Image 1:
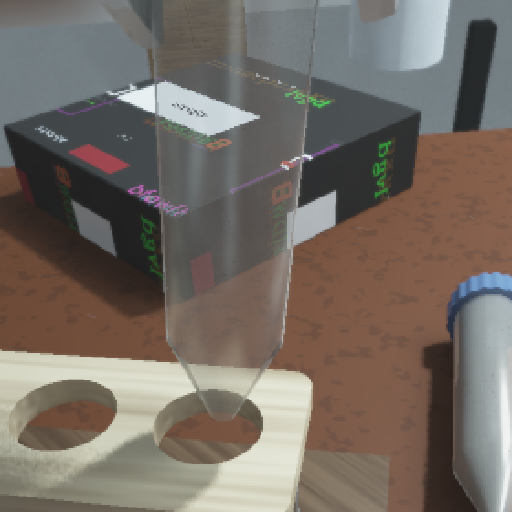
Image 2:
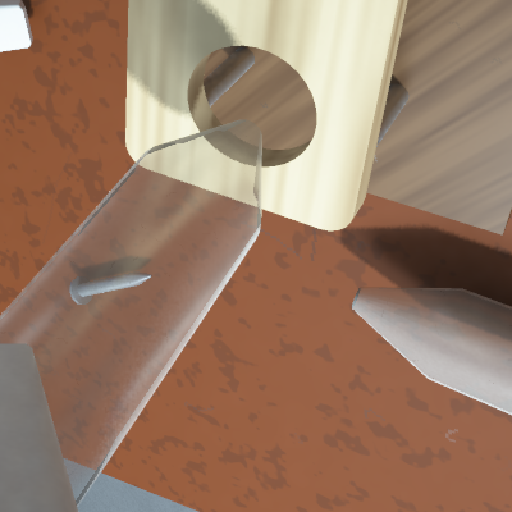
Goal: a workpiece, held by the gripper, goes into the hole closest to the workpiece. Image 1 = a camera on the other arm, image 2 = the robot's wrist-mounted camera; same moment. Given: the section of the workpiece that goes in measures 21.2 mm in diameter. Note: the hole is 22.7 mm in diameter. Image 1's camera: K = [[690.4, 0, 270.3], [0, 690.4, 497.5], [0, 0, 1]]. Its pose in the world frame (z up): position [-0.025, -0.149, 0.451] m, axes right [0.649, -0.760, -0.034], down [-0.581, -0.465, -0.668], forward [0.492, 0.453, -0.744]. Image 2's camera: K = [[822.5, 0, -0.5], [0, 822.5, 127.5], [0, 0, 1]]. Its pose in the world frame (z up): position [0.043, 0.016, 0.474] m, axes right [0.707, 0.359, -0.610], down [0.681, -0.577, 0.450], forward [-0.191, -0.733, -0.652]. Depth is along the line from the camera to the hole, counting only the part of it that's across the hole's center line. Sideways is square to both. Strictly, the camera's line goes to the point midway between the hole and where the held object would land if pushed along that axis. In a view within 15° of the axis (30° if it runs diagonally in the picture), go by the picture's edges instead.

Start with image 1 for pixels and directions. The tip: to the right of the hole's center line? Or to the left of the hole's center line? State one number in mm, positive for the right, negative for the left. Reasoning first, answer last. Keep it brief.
Tip at (222, 412), hole at (208, 425)
Gap along the axis ≈ 2.8 mm
Pushed straight in, it lands at (223, 422)
Its miss has a component of 15.9 px to the right
Scale that way ≈ 4.91 px/mm
Offset = 15.9 / 4.91 = 3.2 mm
=> +3.2

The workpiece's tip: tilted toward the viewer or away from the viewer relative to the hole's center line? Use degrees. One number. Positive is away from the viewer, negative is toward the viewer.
+2

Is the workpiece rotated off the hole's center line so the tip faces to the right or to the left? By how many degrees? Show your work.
Tip at (222, 412)
50 mm back along its center line: (230, 157)
If it were straight, that would be at (193, 154)
The difference has a component of 36.0 px to the right
At about 6.79 px/mm, that's 36.0 / 6.79 = 5.3 mm
Its tail end leans asin(5.3 / 50) = 6° that way, so its tip points to the left
=> left, 6°
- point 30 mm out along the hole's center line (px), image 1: (190, 295)
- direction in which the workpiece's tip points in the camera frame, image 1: [-0.07, 0.65, 0.75]
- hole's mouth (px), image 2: (249, 108)
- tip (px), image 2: (247, 132)
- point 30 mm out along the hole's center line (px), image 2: (163, 197)
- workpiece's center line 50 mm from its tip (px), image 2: (87, 339)
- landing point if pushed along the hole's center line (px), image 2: (253, 125)
